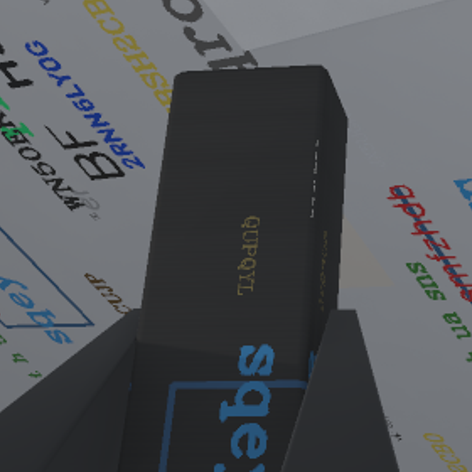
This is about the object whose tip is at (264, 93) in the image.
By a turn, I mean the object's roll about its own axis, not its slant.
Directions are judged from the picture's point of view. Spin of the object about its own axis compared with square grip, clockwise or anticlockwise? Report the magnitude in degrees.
5° anticlockwise
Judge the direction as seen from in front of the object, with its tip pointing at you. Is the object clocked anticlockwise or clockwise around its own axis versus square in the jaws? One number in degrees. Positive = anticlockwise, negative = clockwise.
-5
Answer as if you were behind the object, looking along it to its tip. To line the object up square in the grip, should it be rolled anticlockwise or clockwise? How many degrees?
5° clockwise
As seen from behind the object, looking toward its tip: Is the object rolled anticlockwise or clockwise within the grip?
Anticlockwise
